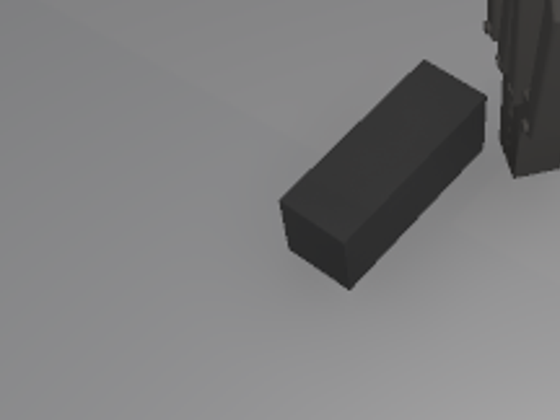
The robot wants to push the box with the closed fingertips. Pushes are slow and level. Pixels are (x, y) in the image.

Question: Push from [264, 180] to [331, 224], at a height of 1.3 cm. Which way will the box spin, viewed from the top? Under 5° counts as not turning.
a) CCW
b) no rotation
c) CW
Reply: a
